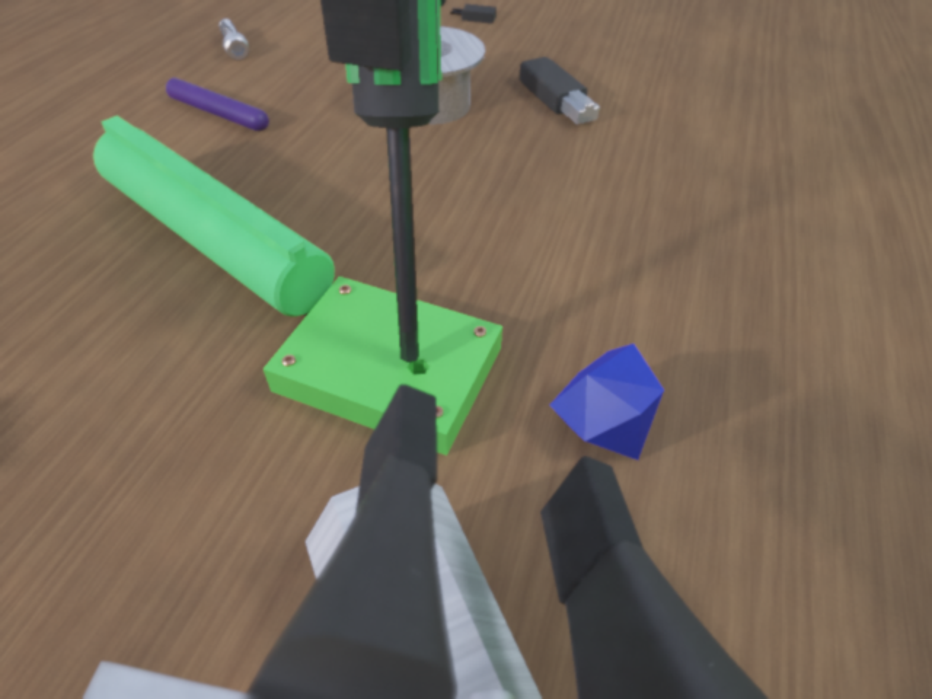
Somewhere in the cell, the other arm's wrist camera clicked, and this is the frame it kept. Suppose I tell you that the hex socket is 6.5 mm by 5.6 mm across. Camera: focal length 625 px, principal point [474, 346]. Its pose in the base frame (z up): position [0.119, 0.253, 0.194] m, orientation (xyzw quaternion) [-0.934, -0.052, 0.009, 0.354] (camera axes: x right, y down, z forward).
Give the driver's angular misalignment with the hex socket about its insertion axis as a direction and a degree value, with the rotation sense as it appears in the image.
anticlockwise 10 deg

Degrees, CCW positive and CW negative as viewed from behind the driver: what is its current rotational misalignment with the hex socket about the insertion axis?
10°

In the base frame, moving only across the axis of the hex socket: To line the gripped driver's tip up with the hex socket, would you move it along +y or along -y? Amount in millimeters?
-y, 1.1 mm

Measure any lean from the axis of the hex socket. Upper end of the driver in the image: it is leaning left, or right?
right

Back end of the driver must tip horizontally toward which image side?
Left

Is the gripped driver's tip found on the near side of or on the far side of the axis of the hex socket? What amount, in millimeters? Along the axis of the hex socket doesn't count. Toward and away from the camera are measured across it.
Far side, 1.7 mm

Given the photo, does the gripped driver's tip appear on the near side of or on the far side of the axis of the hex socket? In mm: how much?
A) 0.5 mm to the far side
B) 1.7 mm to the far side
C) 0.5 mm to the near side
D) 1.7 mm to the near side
B

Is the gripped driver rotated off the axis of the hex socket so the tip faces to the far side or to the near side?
Near side

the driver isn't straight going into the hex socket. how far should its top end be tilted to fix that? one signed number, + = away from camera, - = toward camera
-22°

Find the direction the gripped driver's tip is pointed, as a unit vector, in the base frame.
[0.06, -0.37, -0.93]

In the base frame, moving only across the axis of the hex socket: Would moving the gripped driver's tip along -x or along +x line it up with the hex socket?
+x

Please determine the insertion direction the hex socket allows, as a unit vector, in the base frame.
[0.00, 0.00, -1.00]

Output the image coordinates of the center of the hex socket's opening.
[418, 366]

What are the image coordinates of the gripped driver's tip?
[409, 358]

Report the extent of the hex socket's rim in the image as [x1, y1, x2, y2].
[408, 359, 429, 374]

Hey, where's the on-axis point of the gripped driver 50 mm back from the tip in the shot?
[401, 190]

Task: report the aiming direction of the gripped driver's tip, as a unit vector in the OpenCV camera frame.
[0.00, 0.89, 0.45]

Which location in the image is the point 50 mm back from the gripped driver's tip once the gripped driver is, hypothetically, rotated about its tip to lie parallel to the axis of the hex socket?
[398, 223]

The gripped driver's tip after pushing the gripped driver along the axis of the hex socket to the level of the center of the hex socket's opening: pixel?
[410, 362]
